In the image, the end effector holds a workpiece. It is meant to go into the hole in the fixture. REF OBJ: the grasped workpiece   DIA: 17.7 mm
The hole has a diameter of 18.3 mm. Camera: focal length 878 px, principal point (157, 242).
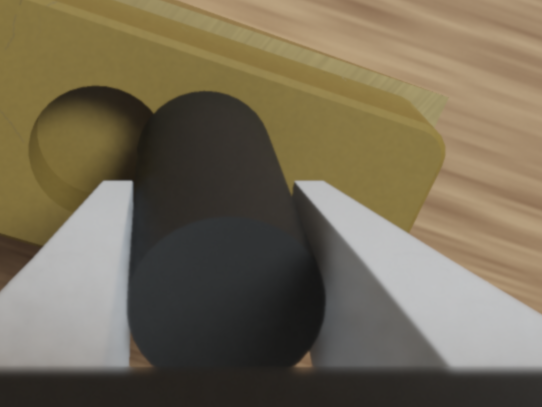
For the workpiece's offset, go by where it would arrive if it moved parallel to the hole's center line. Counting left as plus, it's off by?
-14 mm
